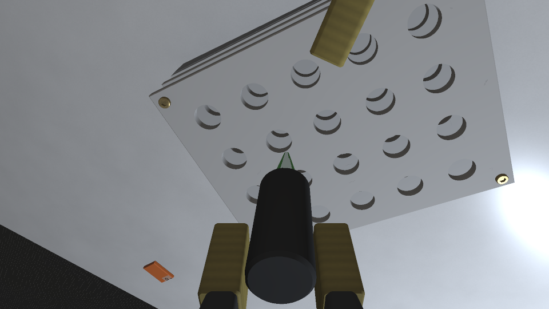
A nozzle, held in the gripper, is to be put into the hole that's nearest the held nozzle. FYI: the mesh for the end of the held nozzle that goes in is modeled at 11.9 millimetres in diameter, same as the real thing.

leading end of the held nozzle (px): (286, 154)
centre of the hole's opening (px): (278, 141)
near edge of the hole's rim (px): (280, 129)
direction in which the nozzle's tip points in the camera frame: [0.04, -0.44, 0.90]
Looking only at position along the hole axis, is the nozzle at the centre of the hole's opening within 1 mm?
no
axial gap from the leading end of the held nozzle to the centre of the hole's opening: 10.6 mm
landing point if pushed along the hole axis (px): (287, 142)
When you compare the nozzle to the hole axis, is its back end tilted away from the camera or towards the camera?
towards
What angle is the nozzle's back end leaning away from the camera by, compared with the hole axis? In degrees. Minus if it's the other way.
-5
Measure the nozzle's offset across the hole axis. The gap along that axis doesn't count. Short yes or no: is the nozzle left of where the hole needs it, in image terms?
No
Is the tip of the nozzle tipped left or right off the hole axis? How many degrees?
left, 1°
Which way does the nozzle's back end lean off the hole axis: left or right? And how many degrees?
right, 1°
